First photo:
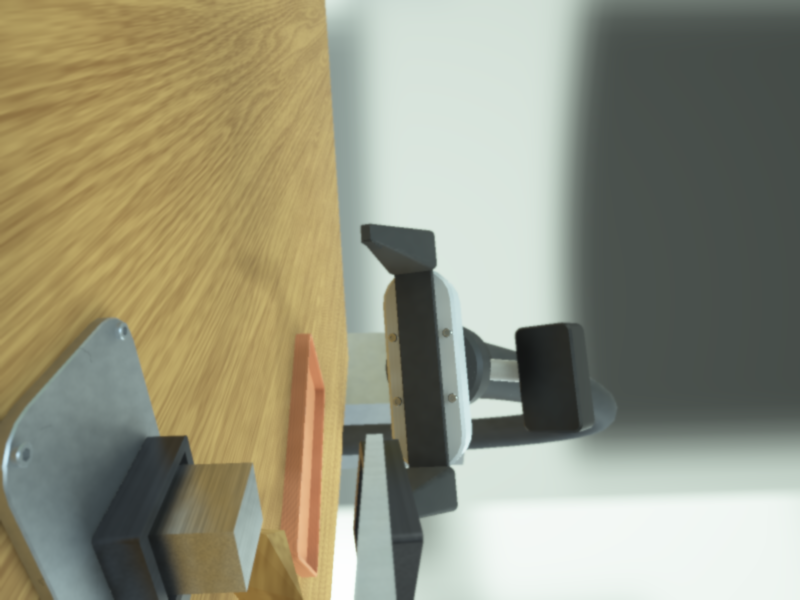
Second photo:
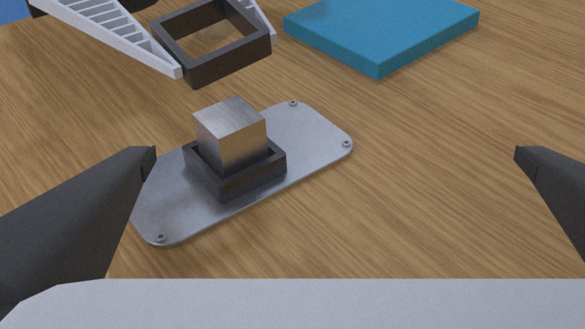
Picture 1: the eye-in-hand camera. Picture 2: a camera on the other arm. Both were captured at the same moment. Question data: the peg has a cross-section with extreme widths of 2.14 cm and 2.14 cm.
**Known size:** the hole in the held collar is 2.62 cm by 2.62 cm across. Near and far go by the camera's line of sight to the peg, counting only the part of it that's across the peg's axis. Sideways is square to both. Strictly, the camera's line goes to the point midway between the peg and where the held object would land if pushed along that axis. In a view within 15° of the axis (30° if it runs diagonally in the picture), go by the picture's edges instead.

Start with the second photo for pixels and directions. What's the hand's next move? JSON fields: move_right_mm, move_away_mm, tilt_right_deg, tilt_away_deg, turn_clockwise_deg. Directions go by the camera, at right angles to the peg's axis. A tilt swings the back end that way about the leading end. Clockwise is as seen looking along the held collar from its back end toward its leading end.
{"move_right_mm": 1.9, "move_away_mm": -3.1, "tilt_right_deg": 3, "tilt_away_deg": 10, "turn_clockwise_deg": -2}
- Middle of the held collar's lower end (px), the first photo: (362,533)
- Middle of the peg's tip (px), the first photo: (249,524)
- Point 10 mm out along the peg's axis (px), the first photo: (289,523)
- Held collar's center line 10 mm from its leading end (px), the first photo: (402,531)
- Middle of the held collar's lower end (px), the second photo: (212,49)
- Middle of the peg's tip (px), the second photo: (228,115)
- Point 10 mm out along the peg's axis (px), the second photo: (224,94)
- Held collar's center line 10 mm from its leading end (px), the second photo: (208,26)
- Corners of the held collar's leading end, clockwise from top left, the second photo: (153,44), (229,11), (274,54), (194,92)
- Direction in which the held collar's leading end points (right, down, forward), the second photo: [0.06, 0.63, 0.77]
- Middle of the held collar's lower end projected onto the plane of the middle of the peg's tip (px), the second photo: (222,112)
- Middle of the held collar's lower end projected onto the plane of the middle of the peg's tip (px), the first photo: (247,538)
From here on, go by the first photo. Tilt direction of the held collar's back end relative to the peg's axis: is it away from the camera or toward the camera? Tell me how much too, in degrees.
Away, 10 degrees
